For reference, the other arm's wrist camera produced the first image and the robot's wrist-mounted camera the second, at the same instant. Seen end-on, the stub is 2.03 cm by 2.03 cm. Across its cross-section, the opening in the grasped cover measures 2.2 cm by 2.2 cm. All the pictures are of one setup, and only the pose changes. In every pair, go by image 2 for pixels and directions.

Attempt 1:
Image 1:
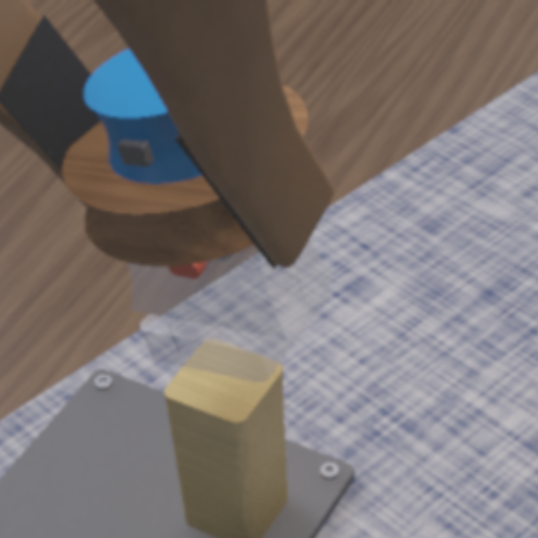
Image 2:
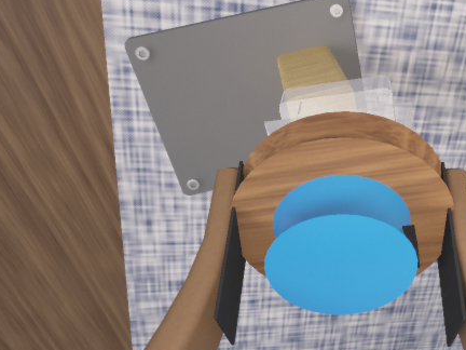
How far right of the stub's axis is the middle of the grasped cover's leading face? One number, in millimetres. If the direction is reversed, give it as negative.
4
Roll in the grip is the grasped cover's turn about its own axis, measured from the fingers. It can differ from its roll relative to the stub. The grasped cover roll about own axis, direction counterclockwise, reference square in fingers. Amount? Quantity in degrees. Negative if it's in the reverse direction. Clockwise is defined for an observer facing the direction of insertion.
9
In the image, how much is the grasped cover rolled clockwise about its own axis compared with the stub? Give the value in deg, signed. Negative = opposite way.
1
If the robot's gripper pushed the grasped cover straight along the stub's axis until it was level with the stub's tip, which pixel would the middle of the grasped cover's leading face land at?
x=334, y=109

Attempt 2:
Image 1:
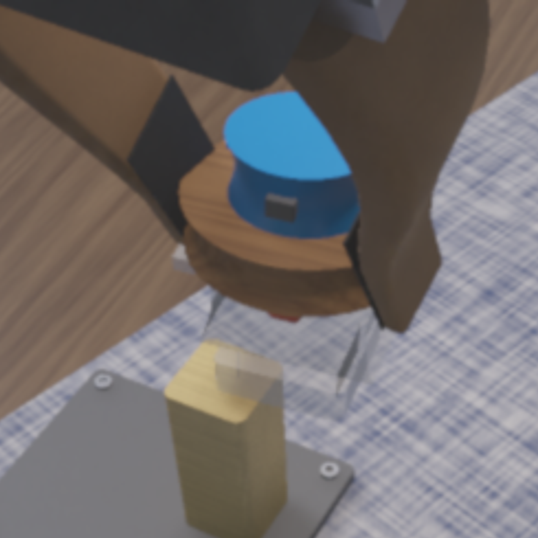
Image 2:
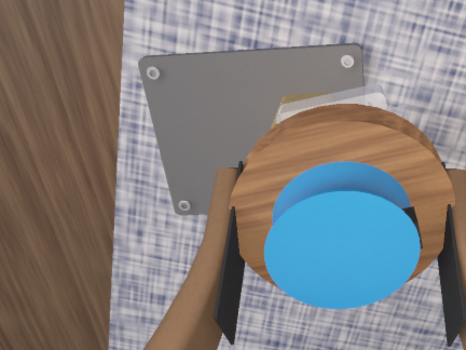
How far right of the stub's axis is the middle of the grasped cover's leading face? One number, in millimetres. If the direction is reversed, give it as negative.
11
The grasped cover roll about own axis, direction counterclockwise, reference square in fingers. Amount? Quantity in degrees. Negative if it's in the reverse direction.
13
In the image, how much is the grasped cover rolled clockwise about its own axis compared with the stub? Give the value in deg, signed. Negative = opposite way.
-9
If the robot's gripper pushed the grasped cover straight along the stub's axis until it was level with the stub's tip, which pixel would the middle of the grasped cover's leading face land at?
x=341, y=139

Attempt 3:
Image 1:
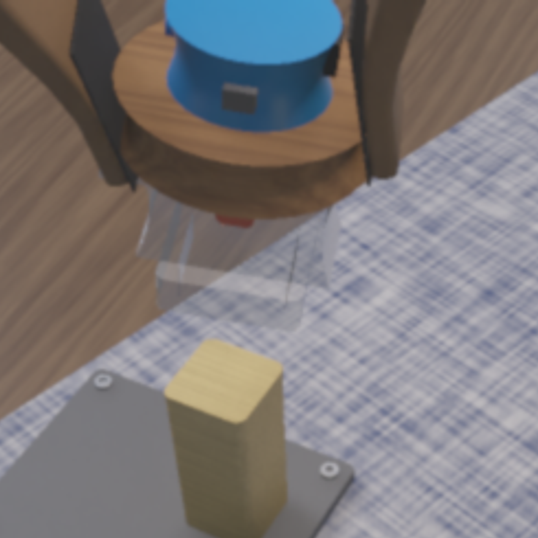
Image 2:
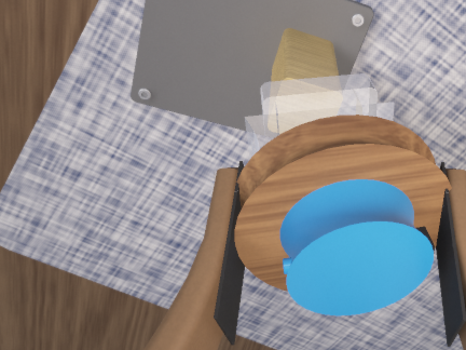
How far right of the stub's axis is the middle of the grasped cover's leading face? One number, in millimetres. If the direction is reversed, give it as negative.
3
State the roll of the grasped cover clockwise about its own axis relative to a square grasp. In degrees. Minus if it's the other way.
0
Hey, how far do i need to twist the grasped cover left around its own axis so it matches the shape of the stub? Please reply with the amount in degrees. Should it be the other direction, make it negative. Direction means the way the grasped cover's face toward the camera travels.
-20
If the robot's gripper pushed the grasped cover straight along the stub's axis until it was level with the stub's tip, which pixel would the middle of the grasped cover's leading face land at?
x=314, y=88

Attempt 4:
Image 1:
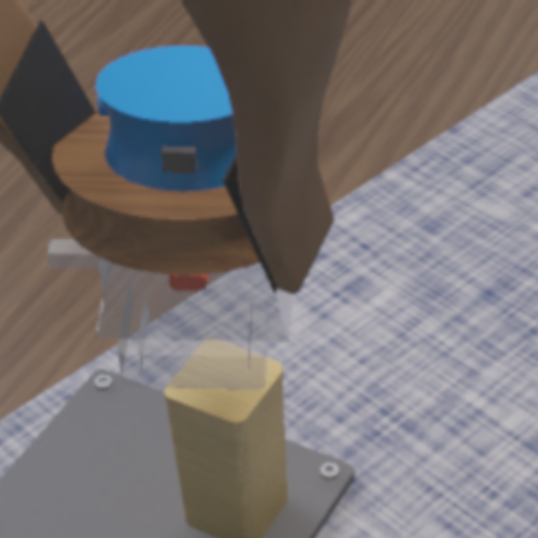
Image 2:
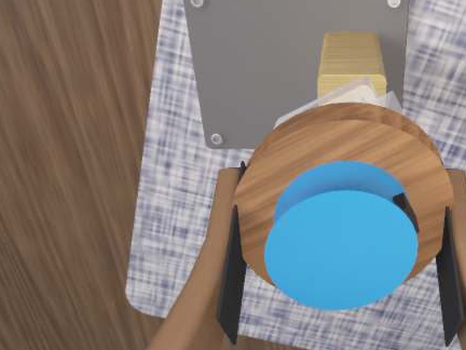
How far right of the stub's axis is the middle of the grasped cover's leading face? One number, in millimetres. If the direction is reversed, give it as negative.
-2
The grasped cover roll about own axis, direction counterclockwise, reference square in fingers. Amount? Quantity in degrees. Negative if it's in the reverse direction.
28
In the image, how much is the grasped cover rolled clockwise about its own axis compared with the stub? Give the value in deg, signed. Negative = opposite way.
-28
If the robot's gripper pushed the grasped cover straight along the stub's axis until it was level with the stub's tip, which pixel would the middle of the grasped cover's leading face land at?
x=344, y=121

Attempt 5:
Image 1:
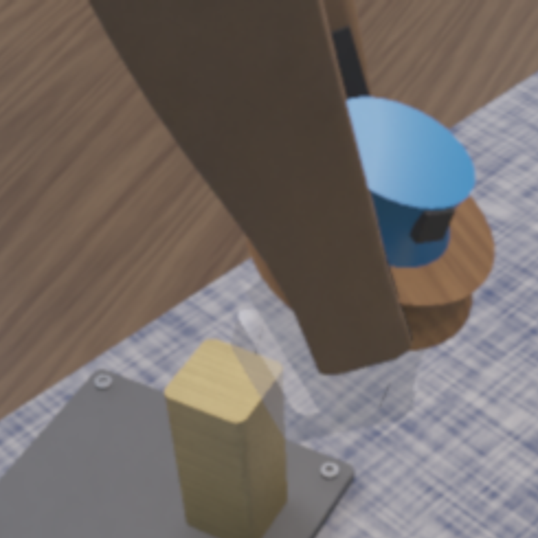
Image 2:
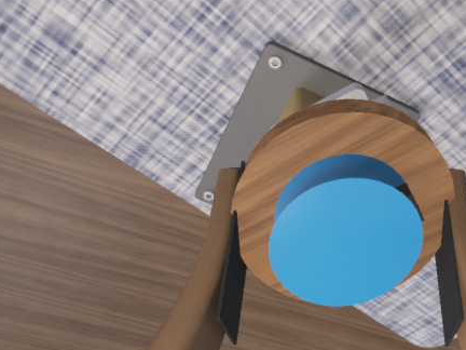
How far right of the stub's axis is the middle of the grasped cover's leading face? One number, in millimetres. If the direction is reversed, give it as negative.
9
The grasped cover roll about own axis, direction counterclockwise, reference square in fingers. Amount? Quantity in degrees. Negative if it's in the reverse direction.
28
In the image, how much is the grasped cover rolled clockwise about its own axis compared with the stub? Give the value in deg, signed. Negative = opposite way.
34
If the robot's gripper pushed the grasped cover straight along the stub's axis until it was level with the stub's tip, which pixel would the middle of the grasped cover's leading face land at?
x=335, y=133

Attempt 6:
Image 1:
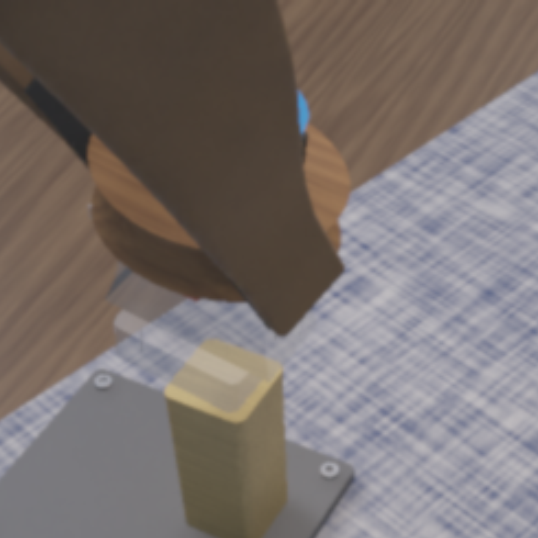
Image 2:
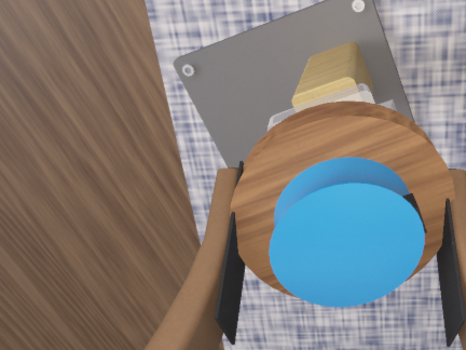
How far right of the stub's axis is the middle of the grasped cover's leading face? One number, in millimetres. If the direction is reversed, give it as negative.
2
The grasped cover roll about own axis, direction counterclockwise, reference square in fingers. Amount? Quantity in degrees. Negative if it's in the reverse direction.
20
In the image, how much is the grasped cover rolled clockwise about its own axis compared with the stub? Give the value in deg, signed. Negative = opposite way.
1
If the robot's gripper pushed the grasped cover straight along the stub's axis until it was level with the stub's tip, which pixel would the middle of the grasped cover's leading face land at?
x=337, y=127
